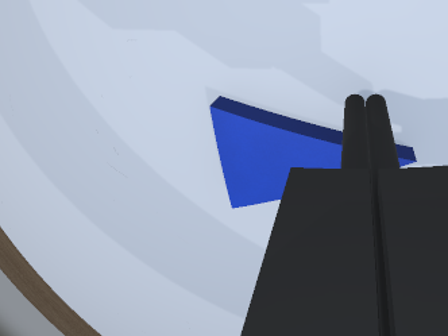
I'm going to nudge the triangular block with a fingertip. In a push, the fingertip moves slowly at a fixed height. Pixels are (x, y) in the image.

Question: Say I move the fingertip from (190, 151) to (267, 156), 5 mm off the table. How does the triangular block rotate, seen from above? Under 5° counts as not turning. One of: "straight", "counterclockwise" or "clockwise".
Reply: straight
